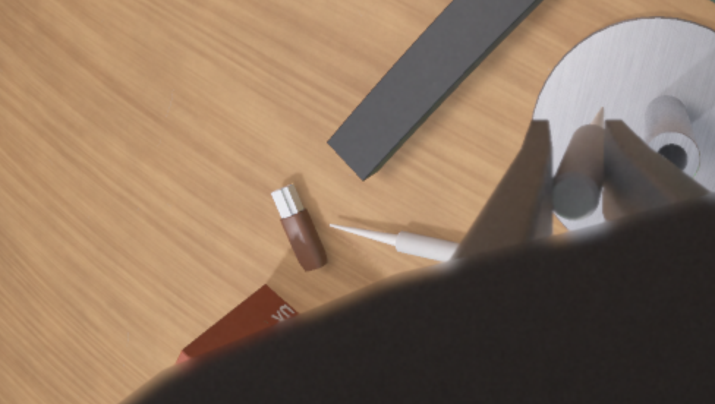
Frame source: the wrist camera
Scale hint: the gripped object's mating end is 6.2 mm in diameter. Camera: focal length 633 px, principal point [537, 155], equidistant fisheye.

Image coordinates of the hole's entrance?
[671, 159]

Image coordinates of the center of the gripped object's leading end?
[602, 108]

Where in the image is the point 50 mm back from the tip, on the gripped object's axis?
[587, 154]

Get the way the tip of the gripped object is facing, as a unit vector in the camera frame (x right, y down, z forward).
[0.17, -0.30, 0.94]

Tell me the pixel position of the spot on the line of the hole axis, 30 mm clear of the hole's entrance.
[674, 186]

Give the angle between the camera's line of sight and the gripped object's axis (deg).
14°

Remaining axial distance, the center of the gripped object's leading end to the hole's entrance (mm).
Unclear from nearly end-on: probably 0 to 6 mm. A look from the side would help.

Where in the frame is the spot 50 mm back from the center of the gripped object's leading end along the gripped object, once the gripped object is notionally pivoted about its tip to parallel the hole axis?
[587, 143]

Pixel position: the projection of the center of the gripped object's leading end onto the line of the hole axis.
[671, 159]

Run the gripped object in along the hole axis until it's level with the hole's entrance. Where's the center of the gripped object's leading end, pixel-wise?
[602, 108]

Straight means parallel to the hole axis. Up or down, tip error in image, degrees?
Up 3°

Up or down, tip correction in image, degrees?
Down 3°

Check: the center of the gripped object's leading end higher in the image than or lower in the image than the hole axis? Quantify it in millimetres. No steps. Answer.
higher, 16.1 mm

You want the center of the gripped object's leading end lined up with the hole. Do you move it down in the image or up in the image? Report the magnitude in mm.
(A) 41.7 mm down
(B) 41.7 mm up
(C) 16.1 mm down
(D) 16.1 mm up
C
